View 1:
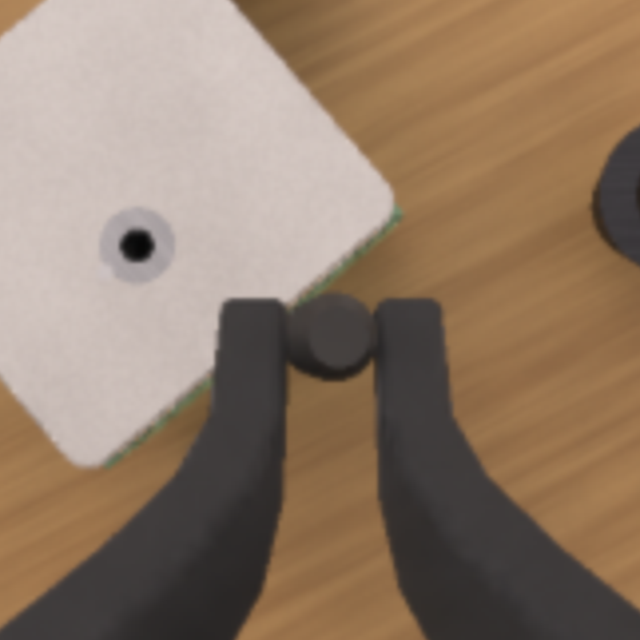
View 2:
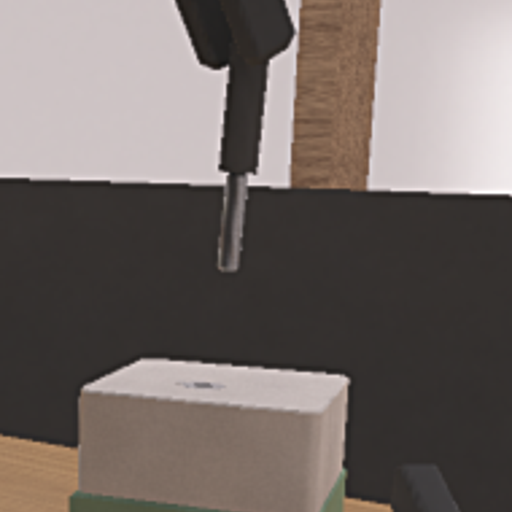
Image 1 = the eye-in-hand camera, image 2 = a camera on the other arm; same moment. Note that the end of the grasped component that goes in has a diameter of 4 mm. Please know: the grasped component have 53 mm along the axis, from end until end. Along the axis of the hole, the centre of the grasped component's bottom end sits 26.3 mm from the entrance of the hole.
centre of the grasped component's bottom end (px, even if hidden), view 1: (308, 339)
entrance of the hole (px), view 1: (137, 245)
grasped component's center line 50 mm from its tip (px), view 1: (337, 337)
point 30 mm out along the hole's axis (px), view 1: (107, 236)
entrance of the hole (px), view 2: (203, 385)
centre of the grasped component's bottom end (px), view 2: (227, 270)
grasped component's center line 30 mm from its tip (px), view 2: (244, 106)
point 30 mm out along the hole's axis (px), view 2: (210, 243)
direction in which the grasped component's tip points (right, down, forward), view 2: [-0.08, 0.97, 0.21]
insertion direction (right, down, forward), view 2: [-0.03, 0.98, 0.17]
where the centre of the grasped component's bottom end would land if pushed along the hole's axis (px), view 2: (220, 407)
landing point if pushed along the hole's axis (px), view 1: (311, 335)

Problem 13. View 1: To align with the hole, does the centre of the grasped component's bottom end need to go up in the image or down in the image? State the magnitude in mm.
up, 10.6 mm

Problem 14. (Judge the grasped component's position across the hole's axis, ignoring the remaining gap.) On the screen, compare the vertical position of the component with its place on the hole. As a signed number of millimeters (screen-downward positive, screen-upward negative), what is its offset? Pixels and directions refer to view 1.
+10.6 mm

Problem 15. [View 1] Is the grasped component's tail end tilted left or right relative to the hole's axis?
right

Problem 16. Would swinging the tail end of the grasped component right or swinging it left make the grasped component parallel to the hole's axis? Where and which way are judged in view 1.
left

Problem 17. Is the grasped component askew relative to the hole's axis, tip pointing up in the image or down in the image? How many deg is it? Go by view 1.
down, 1°
